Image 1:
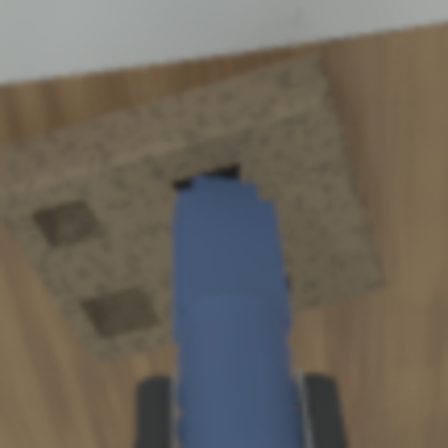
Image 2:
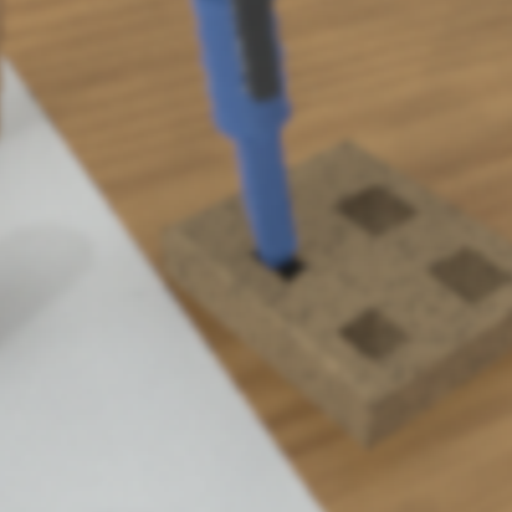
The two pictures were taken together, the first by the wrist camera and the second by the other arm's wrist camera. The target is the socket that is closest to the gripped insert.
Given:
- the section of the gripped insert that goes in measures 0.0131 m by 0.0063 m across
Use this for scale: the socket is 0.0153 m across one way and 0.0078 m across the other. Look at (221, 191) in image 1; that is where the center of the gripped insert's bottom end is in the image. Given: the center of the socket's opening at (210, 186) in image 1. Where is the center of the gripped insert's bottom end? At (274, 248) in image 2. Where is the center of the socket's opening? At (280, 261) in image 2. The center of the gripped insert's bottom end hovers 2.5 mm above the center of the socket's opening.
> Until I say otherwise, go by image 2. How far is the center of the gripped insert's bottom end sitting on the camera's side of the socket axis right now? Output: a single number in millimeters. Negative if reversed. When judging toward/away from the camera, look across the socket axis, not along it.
-1.7
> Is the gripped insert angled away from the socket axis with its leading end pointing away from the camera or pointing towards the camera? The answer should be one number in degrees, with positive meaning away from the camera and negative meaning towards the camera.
7
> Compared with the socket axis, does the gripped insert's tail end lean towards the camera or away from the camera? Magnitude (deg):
7° towards
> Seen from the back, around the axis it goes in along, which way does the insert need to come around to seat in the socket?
Counterclockwise
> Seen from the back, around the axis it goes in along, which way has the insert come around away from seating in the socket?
Clockwise
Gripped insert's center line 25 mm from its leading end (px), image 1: (227, 267)
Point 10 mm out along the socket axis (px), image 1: (214, 220)
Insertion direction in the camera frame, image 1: [-0.05, -0.53, 0.85]
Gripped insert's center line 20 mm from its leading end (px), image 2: (264, 187)
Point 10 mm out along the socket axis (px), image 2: (281, 228)
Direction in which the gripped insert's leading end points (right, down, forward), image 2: [0.12, 0.80, 0.59]
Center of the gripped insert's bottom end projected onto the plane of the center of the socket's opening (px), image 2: (274, 256)
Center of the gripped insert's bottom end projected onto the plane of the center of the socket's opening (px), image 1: (220, 182)
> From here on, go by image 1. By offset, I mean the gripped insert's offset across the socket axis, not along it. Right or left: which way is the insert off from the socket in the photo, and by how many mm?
Right, 2.3 mm
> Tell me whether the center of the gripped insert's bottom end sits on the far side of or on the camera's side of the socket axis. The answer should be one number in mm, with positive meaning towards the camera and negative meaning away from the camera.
0.6
